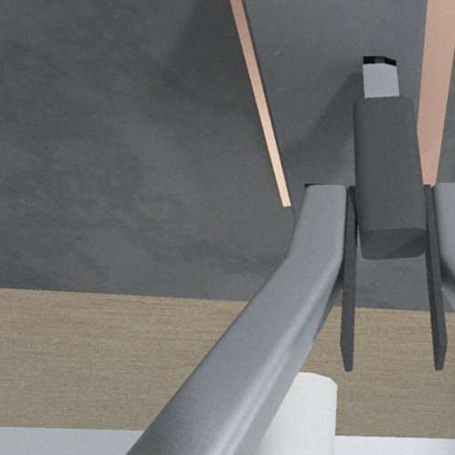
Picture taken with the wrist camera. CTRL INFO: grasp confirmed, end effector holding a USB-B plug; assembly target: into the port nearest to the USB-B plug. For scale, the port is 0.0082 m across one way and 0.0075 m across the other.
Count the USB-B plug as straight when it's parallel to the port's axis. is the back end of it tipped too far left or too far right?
right

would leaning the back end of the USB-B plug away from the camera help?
no

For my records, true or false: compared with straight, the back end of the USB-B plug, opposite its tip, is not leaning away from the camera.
False

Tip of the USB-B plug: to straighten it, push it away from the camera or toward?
Away
